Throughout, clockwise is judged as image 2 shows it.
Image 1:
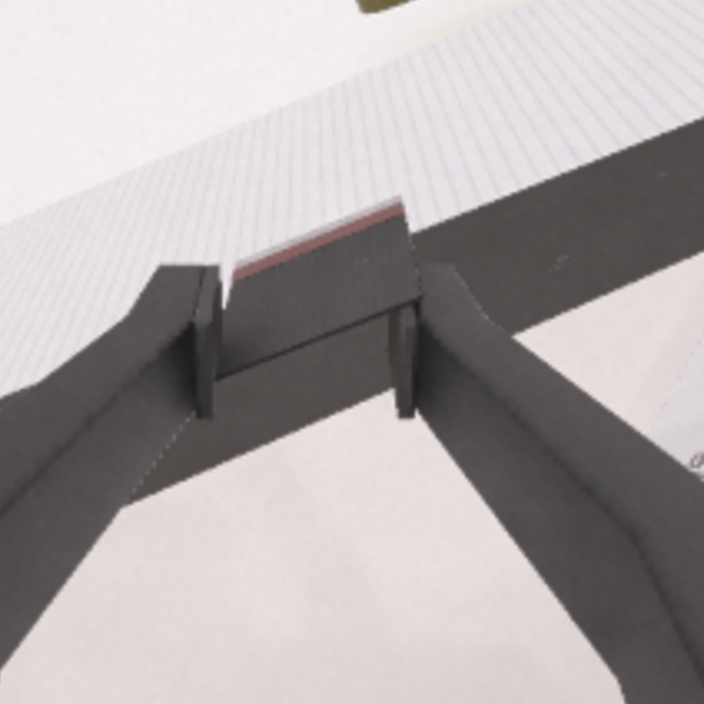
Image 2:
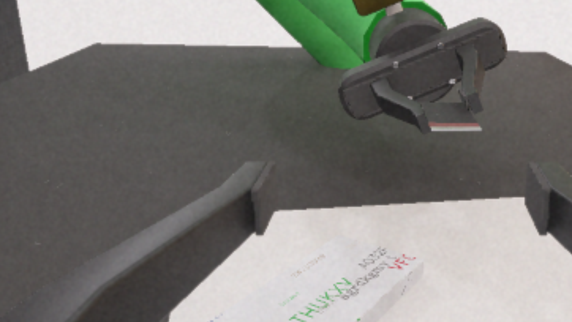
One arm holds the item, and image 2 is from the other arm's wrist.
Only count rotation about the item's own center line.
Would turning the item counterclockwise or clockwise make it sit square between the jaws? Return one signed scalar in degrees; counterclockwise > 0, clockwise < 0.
23
